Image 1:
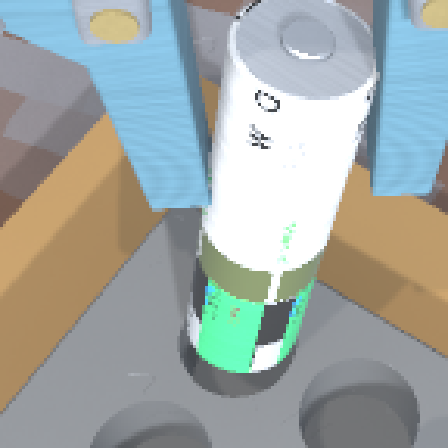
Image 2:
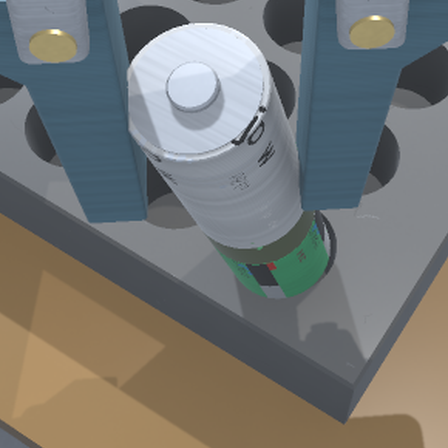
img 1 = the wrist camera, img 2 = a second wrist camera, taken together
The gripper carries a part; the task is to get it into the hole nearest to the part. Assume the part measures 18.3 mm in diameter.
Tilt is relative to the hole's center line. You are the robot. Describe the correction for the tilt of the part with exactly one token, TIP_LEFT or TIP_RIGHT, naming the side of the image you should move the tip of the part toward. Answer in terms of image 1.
TIP_RIGHT
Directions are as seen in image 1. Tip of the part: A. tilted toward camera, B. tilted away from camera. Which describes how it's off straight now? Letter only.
A
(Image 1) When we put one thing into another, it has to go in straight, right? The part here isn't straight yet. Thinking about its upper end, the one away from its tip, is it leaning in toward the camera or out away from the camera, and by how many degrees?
Out away from the camera, 6 degrees.
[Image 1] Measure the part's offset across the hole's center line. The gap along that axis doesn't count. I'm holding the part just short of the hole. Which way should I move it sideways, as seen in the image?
Left.
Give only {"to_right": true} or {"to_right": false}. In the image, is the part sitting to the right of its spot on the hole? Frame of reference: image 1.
{"to_right": true}
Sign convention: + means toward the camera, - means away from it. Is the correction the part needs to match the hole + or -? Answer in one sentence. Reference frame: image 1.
The correction is +.
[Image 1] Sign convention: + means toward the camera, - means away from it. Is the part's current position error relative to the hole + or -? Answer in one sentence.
The error is -.
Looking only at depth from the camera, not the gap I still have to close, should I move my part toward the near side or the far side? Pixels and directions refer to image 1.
Toward the near side.
